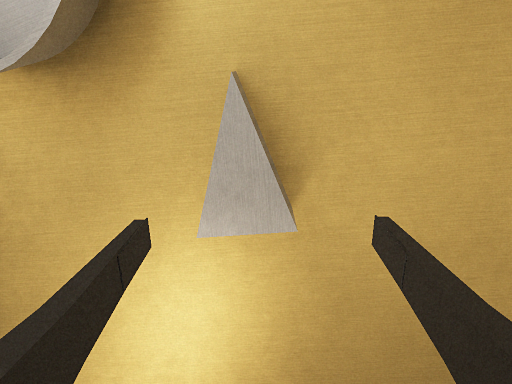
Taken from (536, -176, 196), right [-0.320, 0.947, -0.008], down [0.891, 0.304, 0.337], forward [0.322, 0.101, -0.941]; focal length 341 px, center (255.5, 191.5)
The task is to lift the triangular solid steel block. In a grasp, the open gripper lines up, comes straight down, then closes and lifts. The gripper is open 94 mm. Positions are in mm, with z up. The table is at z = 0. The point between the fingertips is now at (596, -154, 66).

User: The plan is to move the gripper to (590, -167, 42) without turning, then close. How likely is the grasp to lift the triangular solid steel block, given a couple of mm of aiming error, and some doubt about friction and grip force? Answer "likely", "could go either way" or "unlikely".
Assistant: unlikely

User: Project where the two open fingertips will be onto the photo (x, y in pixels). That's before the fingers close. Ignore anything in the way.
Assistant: (141, 192) and (337, 189)

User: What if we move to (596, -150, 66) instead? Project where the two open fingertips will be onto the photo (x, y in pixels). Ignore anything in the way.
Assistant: (158, 234) and (380, 232)

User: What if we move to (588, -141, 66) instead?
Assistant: (184, 225) and (410, 222)

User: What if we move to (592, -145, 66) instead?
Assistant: (172, 231) and (396, 228)
